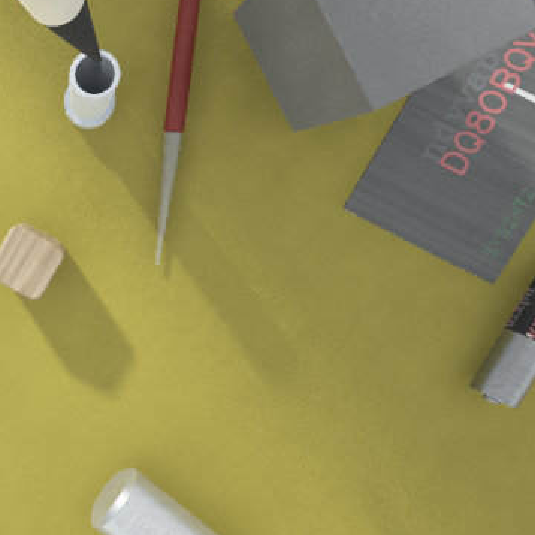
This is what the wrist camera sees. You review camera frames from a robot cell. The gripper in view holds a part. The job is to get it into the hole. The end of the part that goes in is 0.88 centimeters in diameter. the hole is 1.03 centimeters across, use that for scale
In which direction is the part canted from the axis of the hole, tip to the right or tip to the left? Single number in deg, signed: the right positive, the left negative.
8.7

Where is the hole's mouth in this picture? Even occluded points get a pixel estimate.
(94, 74)

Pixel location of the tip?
(97, 59)

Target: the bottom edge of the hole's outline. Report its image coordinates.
(94, 94)

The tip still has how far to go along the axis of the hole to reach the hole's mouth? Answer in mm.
Can't tell exactly from nearly end-on: probably 20 to 40 mm. A look from the side would settle it.

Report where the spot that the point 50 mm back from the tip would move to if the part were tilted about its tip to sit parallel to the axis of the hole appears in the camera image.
(108, 4)

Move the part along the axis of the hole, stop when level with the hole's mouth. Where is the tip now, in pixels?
(94, 75)
